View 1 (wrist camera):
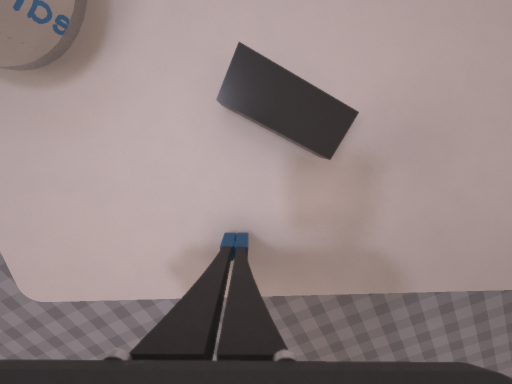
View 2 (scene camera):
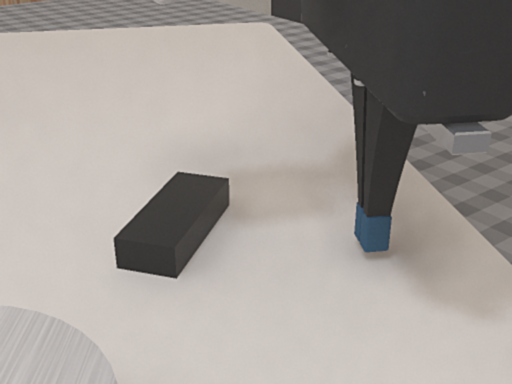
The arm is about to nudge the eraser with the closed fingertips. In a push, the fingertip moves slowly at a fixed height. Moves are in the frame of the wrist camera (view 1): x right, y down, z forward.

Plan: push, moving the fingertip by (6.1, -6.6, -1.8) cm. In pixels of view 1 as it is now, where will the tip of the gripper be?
(354, 118)

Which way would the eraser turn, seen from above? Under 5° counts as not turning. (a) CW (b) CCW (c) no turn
b

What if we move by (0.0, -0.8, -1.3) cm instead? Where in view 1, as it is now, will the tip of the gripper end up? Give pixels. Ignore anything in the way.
(233, 230)
